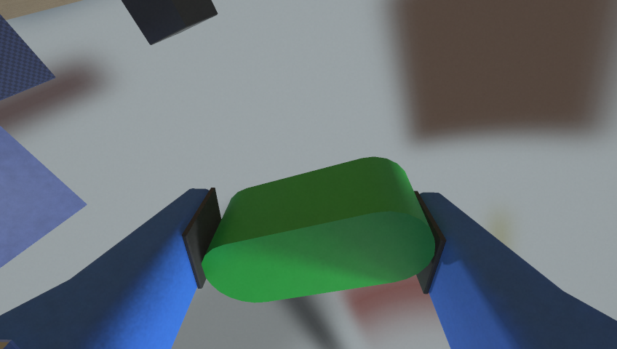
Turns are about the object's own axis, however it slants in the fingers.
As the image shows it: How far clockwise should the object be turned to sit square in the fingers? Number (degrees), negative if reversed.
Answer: +19
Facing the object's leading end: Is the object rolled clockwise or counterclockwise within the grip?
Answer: clockwise
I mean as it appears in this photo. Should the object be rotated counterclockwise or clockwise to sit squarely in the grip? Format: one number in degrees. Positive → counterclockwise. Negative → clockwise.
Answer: -19
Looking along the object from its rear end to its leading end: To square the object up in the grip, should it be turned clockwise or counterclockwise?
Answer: clockwise
